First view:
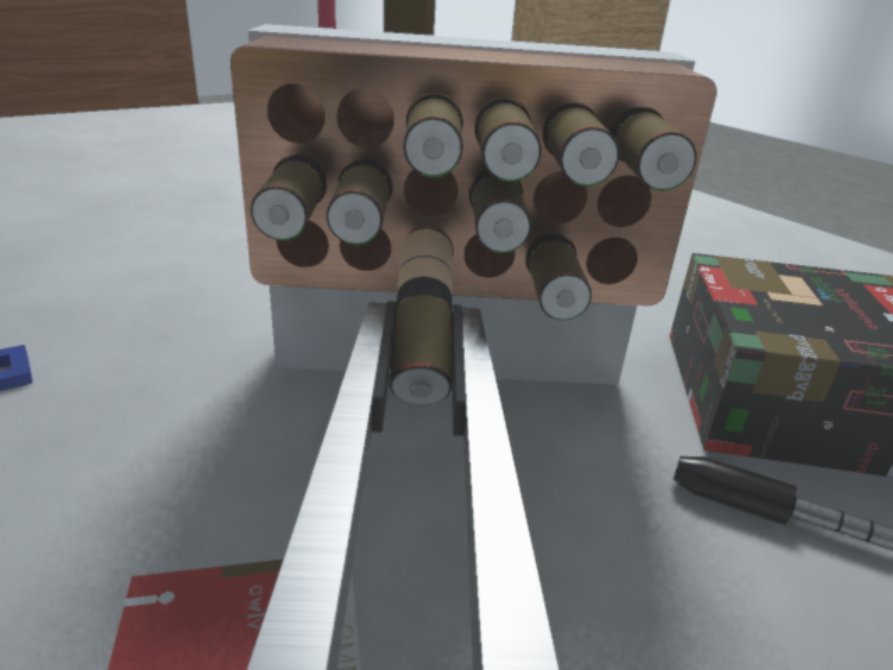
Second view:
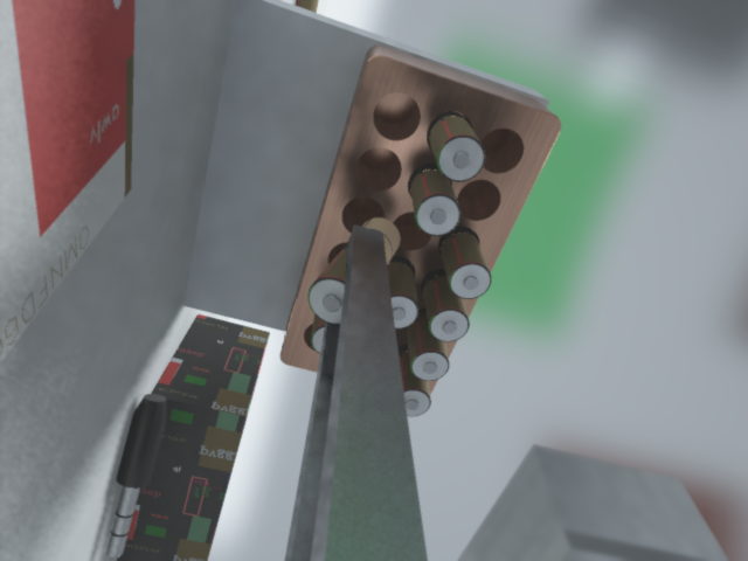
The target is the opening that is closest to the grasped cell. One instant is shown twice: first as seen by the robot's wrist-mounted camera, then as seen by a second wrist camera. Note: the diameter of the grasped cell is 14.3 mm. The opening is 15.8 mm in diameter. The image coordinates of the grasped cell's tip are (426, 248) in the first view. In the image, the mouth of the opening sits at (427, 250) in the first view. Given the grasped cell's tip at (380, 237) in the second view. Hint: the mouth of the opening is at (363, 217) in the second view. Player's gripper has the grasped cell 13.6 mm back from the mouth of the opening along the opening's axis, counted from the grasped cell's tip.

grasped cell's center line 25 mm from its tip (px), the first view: (423, 310)
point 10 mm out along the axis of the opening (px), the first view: (427, 264)
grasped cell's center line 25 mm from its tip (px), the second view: (359, 265)
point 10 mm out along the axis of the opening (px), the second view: (362, 228)
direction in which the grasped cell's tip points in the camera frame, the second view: [0.26, -0.41, 0.87]
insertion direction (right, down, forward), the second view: [-0.01, -0.50, 0.87]
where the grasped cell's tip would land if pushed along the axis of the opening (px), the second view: (379, 221)
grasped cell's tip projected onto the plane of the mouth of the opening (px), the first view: (427, 231)
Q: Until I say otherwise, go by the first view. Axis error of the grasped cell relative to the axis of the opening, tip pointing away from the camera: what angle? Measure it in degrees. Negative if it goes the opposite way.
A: -16
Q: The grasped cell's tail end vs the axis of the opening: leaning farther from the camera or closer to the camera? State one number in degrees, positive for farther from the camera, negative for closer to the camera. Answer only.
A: 16
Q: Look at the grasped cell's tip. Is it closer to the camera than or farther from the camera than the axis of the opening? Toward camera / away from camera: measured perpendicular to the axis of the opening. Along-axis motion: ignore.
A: closer
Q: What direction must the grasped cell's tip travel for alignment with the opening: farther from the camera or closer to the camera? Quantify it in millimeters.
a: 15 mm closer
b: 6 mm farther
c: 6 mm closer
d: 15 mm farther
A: b
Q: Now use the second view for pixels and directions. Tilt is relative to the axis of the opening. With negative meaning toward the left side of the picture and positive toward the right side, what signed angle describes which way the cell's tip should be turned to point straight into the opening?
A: -16°
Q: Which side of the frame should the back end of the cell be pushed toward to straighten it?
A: Right
